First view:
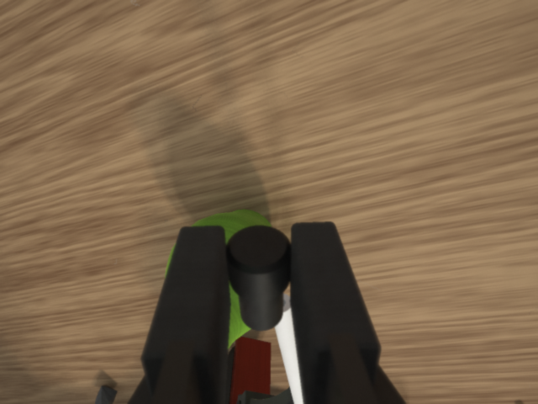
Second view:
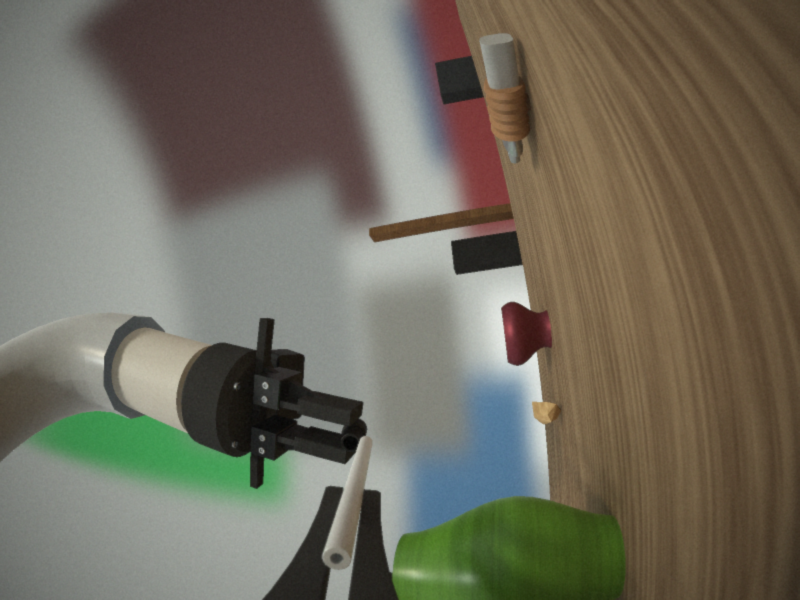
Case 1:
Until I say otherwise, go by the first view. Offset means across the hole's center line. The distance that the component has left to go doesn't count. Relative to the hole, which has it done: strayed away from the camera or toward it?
away
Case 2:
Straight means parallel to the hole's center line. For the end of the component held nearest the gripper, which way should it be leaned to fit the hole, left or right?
left
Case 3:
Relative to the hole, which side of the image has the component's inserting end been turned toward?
Left
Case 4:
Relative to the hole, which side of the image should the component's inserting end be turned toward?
Right
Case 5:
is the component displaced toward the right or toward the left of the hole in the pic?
toward the right
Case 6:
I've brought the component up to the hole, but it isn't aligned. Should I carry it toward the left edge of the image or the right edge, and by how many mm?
The left edge, 4.8 mm
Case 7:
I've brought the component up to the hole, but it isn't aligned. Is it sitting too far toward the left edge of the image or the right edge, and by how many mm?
The right edge, 4.8 mm
